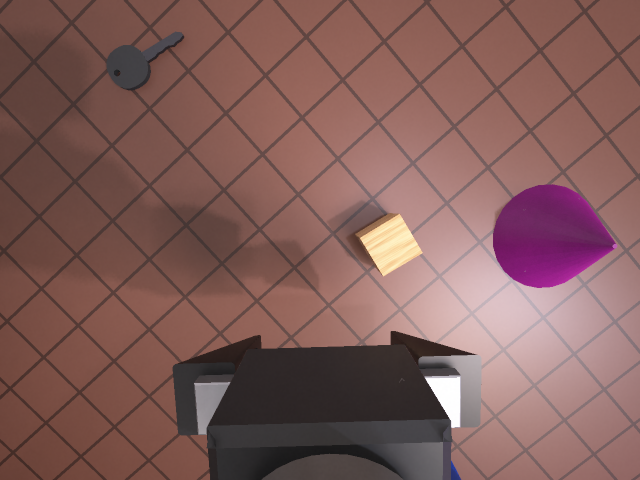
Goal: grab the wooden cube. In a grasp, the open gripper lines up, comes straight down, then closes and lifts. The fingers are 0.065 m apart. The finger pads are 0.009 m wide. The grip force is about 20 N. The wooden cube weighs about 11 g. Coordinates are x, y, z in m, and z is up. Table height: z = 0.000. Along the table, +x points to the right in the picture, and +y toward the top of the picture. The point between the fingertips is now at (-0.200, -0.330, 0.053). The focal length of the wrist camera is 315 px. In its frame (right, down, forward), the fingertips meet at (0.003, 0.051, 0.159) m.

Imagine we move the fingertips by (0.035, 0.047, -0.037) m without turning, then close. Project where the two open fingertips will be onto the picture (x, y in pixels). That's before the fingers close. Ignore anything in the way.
(328, 242) and (436, 239)

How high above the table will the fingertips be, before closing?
0.016 m

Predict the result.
It's held firmly, and lifts cleanly.
